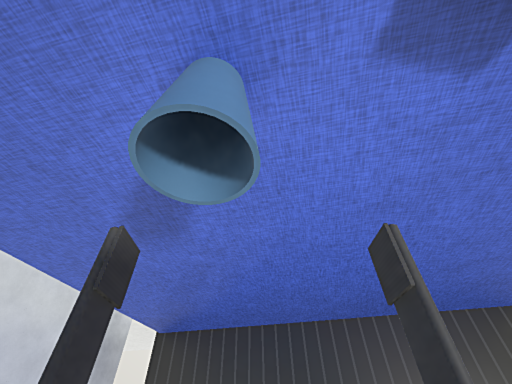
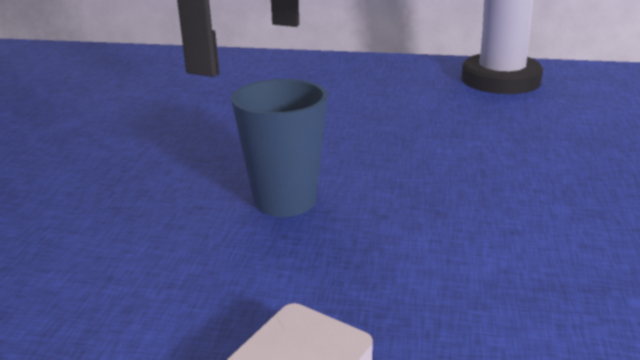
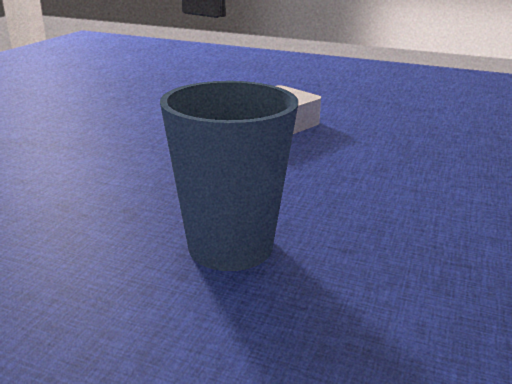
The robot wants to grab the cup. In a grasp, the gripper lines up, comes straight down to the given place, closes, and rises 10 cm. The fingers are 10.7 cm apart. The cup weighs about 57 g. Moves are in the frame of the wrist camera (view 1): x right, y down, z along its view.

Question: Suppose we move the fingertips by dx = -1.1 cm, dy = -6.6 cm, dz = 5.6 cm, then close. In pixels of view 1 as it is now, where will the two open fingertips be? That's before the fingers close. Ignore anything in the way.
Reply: (157, 123) and (318, 122)

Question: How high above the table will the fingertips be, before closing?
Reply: 4.7 cm

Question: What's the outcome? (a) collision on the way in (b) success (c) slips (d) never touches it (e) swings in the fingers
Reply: a

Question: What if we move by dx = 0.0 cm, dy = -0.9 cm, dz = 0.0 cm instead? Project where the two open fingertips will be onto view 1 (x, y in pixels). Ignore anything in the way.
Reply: (133, 218) and (374, 215)

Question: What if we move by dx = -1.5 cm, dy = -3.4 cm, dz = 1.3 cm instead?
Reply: (115, 164) and (330, 162)

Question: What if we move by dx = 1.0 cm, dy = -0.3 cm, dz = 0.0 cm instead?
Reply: (156, 232) and (397, 230)

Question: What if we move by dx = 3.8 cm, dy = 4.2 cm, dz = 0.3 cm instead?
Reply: (220, 329) and (454, 326)

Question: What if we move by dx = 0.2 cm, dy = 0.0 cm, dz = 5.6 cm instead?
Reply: (178, 222) and (338, 221)

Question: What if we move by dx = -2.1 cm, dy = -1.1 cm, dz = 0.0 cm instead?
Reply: (85, 212) and (327, 210)

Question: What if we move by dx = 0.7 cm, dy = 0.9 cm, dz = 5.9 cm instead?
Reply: (186, 235) and (343, 233)
